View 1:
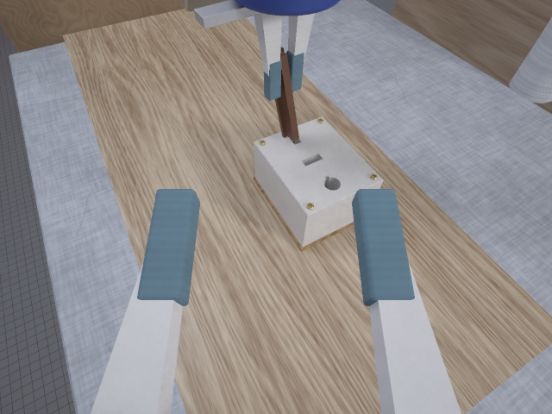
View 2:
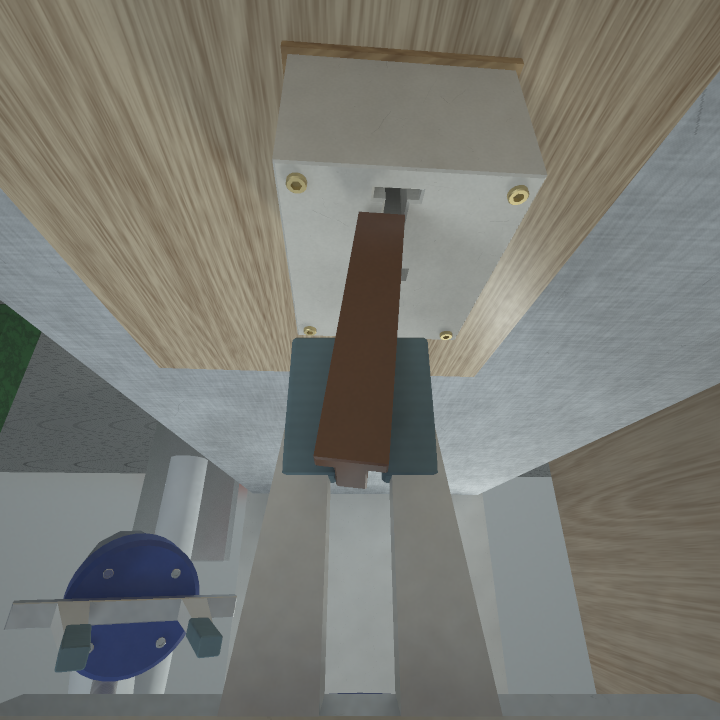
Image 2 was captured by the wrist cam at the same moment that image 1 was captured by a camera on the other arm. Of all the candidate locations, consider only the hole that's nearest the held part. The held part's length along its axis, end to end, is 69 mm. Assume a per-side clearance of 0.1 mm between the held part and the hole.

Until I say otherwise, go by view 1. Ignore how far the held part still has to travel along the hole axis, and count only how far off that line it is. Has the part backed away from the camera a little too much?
No

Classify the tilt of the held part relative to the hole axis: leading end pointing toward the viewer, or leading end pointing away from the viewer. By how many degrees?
Toward, 5°

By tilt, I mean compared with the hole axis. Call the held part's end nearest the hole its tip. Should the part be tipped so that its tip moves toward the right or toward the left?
Its tip should move toward the left.

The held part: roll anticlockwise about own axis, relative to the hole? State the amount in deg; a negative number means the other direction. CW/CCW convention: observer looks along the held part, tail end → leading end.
4

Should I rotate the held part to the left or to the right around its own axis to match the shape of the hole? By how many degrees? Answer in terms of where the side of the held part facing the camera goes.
Left, 4°

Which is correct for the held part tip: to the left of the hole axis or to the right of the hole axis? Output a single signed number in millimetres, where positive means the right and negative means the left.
-1

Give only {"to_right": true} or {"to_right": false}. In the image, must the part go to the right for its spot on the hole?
{"to_right": true}
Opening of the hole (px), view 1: (293, 138)
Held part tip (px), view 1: (292, 136)
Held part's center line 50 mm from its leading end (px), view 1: (282, 79)
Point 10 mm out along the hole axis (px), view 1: (294, 129)
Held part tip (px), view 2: (380, 232)
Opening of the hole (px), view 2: (395, 208)
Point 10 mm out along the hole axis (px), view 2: (396, 236)
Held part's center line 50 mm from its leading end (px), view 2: (362, 384)
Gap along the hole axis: 6 mm
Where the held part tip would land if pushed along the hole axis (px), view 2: (380, 216)
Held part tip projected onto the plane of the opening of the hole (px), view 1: (292, 141)

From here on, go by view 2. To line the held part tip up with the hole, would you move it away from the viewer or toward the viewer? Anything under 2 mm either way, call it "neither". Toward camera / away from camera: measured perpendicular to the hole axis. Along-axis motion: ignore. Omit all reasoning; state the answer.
Toward
